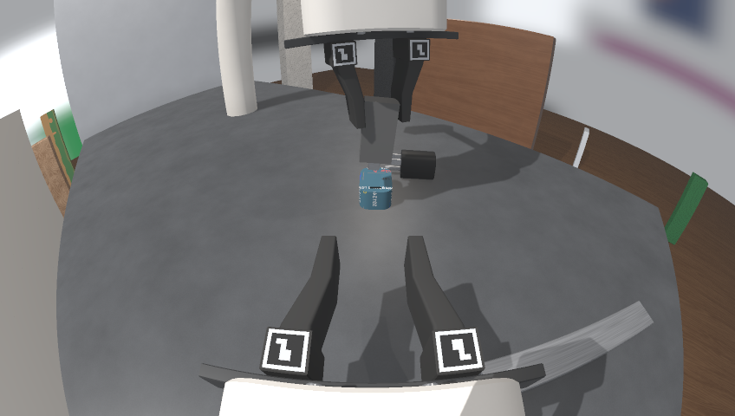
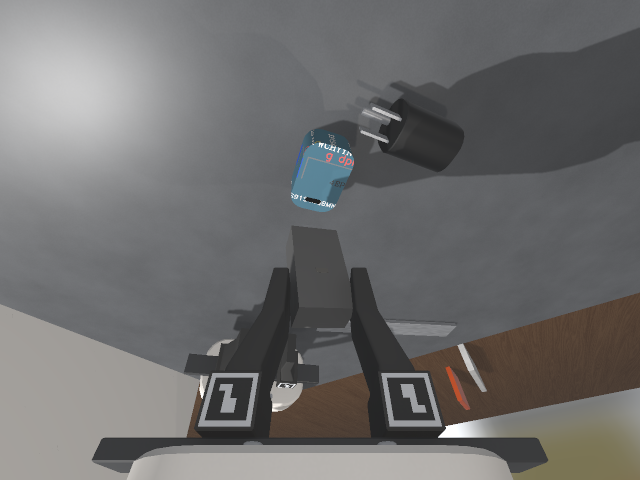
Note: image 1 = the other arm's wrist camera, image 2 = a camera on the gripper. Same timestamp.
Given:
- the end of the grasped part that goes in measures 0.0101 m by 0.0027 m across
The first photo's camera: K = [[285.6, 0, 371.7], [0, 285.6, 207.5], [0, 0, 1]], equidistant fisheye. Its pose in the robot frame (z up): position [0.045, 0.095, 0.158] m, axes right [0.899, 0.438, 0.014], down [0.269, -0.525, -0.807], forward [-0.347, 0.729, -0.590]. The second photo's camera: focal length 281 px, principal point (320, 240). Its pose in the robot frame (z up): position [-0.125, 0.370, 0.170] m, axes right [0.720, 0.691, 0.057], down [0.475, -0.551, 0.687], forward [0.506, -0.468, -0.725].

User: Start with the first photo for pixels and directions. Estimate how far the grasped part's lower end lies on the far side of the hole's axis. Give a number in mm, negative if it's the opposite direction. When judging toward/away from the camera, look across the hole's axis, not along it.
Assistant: -4.8

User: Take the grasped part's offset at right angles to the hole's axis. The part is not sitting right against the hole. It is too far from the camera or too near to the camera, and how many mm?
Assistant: Too near to the camera, by 4.8 mm.

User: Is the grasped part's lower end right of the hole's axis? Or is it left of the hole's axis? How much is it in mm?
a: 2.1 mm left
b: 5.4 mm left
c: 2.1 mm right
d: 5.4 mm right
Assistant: a

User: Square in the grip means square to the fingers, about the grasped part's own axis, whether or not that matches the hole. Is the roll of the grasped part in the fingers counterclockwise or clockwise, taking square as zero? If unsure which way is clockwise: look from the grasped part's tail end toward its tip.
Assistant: clockwise

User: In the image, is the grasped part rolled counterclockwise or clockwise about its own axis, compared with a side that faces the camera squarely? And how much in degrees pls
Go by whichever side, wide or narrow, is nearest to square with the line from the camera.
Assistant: Hard to tell from this view: somewhere between 26° clockwise and 14° counterclockwise. I'd look again from closer, or from another side.

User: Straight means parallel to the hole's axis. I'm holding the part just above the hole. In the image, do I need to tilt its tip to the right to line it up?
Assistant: Yes

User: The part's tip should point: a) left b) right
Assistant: b
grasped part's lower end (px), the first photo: (373, 169)
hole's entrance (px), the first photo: (375, 187)
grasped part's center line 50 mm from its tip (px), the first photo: (379, 114)
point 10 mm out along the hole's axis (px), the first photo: (375, 178)
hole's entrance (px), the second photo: (313, 200)
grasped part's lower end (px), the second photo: (308, 226)
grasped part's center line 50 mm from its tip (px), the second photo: (319, 296)
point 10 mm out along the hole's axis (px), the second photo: (313, 209)
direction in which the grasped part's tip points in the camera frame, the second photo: [-0.14, -0.70, 0.70]
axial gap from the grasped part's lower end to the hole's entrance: 21.4 mm
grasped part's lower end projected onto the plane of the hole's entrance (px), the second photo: (307, 205)
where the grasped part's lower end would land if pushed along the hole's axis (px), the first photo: (373, 190)

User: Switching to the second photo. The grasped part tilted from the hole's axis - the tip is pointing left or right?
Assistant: left

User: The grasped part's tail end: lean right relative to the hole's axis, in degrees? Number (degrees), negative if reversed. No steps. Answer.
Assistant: 5
